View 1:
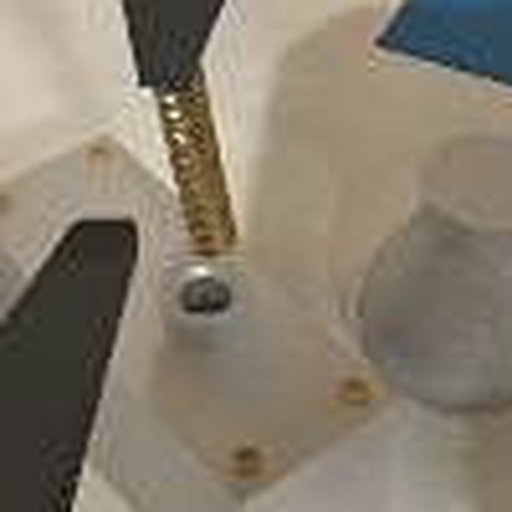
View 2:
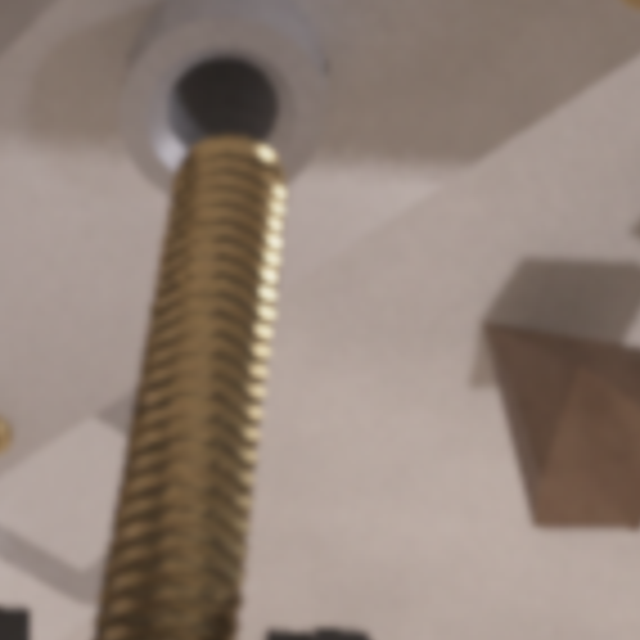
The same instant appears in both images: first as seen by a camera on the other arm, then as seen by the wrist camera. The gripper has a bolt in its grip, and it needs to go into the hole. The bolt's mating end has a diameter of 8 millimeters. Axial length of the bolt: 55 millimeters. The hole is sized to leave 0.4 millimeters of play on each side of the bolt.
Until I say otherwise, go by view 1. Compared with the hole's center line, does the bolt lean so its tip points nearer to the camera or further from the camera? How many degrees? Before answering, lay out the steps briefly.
If it were straight, the bolt would be seen about 45° from end-on
It's seen about 49° from end-on
Its rear end leans 49 - 45 = 4° further from the camera, so its tip points nearer to the camera
=> 4 degrees nearer

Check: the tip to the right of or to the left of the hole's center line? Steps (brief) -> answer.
Tip at [214, 245], hole at [205, 290]
Gap along the axis ≈ 11.7 mm
Pushed straight in, it lands at [215, 295]
Its miss has a component of 10.0 px to the right
Scale that way ≈ 6.08 px/mm
Offset = 10.0 / 6.08 = 1.6 mm
=> right

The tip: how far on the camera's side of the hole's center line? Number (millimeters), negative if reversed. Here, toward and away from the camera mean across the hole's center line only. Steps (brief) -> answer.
View 1: tip at [214, 245], hole at [205, 290]
View 2: tip at [230, 179], hole at [221, 119]
Let g be the gap along the axis, d the offset away from view 1's camera, and s the offset to the right in view 1
s ≈ 1.6 mm
In view 1 it looks 7.0 mm out along the axis: 0.68 g + 0.73 d = 7.0
In view 2 it looks 1.0 mm across the axis (right is positive): -0.99 d - 0.15 s = 1.0
Solving: g = 11.6 mm, d = -1.3 mm
=> +1.3

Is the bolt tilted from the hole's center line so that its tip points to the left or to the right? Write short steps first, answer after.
Tip at [214, 245]
20 mm back along its center line: [192, 145]
If it were straight, that would be at [213, 149]
The difference has a component of 21.1 px to the left
At about 6.74 px/mm, that's 21.1 / 6.74 = 3.1 mm
Its rear end leans asin(3.1 / 20) = 9° that way, so its tip points to the right
=> right
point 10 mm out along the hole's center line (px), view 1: [204, 247]
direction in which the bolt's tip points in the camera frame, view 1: [0.07, 0.78, 0.62]
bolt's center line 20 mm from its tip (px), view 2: [198, 400]
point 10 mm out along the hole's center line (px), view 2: [214, 188]
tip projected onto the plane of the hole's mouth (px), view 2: [237, 97]

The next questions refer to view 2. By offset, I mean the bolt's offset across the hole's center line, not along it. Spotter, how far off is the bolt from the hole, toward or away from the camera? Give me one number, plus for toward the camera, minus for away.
+1.8 mm

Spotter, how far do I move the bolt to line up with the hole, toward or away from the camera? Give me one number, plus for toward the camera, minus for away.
-1.8 mm
